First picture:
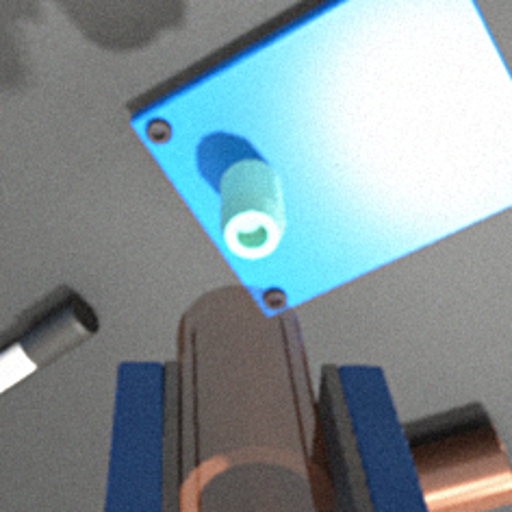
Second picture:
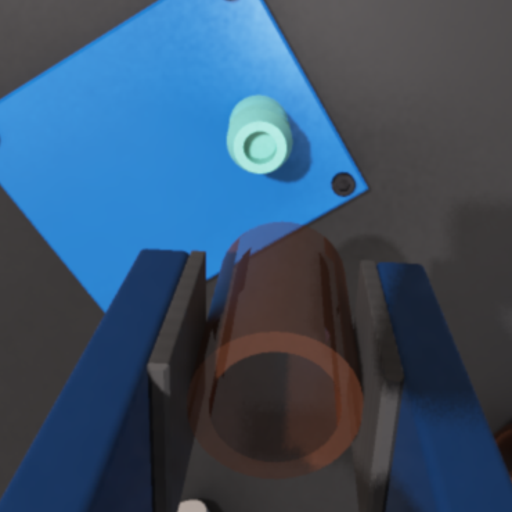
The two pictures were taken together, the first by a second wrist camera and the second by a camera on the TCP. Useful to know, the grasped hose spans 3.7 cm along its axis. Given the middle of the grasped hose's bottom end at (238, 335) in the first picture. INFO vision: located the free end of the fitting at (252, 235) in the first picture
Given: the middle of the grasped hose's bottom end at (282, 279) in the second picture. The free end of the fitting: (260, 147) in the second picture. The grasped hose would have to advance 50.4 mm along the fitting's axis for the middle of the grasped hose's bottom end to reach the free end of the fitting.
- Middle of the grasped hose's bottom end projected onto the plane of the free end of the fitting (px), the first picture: (237, 196)
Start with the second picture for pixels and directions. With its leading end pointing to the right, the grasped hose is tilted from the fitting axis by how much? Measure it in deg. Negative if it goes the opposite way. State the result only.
4
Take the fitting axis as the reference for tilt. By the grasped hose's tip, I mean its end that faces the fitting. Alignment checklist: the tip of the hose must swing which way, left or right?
left
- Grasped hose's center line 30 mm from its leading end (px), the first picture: (252, 466)
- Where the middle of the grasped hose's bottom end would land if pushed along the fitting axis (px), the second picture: (274, 189)
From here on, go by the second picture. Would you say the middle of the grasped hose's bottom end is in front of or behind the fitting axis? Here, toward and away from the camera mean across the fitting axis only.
Behind
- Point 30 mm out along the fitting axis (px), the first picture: (254, 312)
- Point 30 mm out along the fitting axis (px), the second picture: (261, 186)
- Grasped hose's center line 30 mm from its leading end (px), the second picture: (277, 377)
